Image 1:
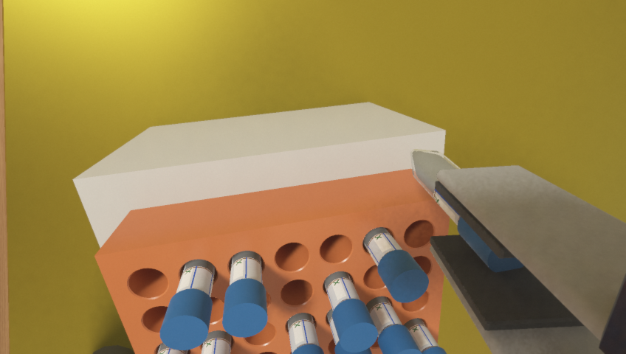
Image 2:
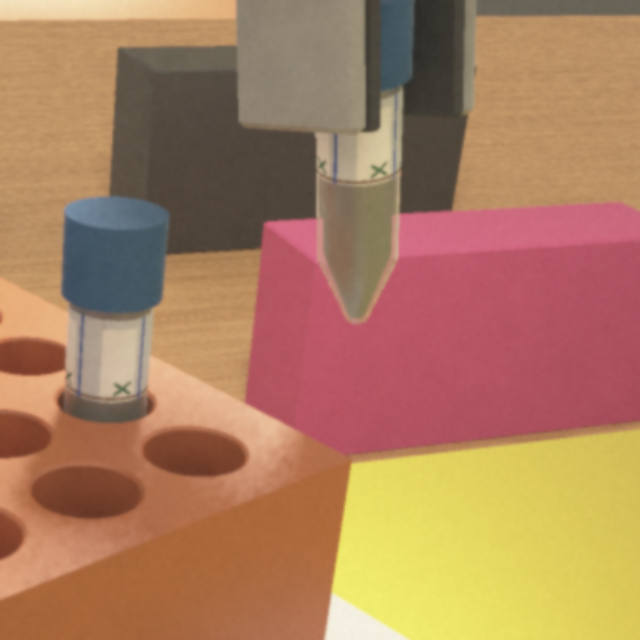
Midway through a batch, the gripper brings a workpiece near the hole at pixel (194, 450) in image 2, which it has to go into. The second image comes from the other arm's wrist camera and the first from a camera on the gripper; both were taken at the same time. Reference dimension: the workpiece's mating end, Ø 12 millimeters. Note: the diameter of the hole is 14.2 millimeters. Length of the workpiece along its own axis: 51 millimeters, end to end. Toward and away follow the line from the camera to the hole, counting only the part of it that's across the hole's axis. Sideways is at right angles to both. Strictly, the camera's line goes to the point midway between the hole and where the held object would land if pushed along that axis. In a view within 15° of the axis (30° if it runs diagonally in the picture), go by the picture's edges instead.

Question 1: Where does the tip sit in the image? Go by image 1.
(414, 152)

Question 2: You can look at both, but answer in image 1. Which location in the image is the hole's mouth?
(419, 234)

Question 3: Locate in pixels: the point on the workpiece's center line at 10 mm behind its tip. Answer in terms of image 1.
(427, 165)

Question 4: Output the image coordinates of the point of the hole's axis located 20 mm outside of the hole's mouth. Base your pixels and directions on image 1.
(445, 262)

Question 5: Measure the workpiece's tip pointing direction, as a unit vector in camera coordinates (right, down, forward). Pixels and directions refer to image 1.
[-0.19, -0.51, 0.84]

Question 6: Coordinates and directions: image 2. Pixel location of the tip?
(356, 319)

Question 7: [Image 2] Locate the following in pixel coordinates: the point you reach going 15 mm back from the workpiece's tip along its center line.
(357, 231)

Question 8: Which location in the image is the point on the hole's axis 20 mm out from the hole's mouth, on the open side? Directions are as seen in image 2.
(207, 314)

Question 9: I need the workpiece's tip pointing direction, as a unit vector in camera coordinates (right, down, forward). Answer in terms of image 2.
[0.09, 0.84, 0.53]

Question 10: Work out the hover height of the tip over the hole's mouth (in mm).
7

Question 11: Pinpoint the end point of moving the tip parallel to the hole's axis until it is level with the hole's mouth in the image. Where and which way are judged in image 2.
(350, 362)

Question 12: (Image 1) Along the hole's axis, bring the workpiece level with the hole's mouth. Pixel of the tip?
(405, 147)

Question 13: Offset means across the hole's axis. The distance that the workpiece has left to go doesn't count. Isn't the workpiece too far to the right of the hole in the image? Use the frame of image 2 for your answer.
Yes

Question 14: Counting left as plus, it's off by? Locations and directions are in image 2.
-21 mm

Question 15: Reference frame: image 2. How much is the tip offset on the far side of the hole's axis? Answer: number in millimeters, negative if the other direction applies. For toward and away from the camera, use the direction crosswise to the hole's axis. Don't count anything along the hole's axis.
37

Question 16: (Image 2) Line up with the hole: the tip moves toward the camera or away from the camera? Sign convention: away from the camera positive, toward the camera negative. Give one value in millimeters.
-37

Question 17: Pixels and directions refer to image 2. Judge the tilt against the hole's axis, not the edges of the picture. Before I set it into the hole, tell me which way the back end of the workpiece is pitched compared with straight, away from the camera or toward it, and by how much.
Toward the camera by 7°

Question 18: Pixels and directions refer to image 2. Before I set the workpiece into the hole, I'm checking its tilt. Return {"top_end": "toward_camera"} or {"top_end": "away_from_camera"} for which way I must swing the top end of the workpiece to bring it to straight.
{"top_end": "away_from_camera"}

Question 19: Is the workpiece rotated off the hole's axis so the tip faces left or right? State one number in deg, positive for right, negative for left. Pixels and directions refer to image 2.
7

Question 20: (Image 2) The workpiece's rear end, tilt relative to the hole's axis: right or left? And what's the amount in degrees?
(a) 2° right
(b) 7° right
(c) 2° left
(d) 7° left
d

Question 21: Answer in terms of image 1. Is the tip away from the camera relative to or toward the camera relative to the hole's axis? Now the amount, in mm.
35 mm toward

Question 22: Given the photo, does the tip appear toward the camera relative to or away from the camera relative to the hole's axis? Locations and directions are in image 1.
toward

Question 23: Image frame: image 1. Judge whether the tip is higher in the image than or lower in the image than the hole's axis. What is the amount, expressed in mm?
24 mm higher

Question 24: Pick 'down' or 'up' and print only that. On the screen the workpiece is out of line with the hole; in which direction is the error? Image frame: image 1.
up
